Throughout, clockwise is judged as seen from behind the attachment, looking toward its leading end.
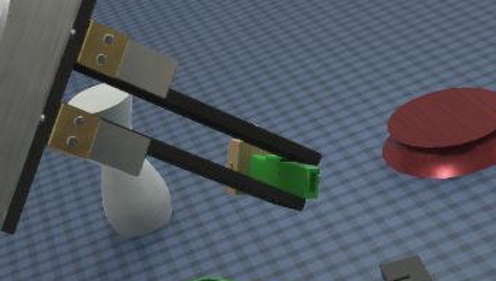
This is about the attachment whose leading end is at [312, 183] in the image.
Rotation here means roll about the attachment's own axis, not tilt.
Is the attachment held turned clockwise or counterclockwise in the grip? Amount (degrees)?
clockwise, 18 deg
